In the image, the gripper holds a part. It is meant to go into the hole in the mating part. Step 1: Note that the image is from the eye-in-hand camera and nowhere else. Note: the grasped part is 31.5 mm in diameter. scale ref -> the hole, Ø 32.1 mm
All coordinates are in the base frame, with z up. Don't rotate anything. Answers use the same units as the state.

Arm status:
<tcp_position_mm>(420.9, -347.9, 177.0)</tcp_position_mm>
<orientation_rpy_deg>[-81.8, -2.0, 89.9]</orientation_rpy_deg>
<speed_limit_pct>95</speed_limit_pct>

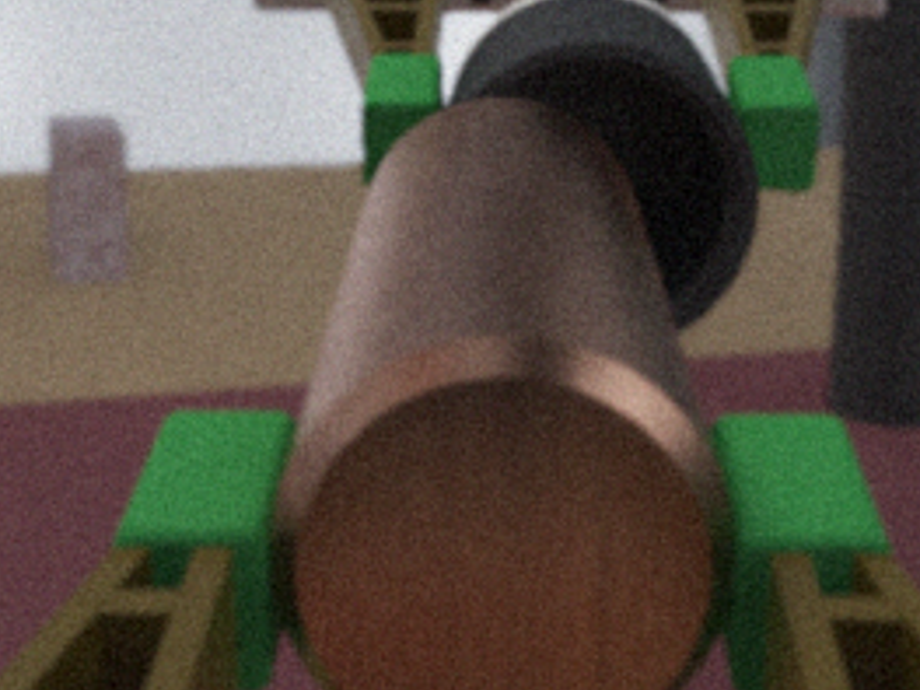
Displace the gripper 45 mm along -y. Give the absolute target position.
(420.9, -392.9, 177.0)
